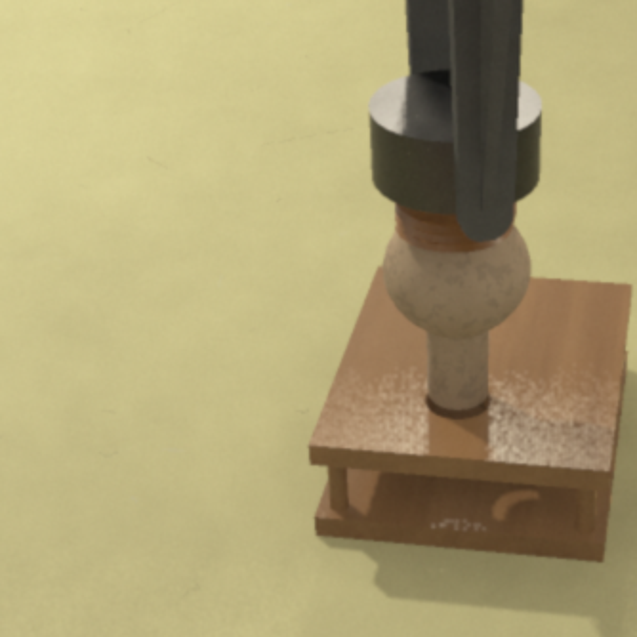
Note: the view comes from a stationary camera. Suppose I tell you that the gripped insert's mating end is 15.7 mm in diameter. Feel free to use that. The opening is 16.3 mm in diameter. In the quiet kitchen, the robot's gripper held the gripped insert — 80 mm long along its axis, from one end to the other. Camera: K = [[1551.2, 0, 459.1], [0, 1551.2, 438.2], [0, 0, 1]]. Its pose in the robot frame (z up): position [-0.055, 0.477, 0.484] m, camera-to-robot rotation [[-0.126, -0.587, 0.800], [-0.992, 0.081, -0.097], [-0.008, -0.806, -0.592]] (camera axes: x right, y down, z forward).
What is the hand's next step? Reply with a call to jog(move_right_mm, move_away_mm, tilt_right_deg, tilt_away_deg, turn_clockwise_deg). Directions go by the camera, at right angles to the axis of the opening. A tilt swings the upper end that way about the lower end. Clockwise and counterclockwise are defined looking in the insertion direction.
jog(0.0, 0.2, 0, 0, 0)
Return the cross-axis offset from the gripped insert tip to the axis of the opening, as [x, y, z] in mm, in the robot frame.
[0.2, 0.0, 0.0]
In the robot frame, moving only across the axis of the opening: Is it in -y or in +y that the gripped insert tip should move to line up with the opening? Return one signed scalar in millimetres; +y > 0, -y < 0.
0
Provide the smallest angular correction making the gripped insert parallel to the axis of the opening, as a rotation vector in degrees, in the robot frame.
[0, 0, 0]
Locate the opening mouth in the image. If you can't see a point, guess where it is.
(458, 399)
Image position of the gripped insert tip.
(458, 393)
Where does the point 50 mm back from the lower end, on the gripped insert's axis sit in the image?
(456, 221)
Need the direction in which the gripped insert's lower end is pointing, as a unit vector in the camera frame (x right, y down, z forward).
[0.01, 0.81, 0.59]
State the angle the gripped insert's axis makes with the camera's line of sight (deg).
55 degrees
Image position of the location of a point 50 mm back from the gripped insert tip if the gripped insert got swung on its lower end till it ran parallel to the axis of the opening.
(456, 220)
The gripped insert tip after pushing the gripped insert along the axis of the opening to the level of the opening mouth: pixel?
(458, 400)
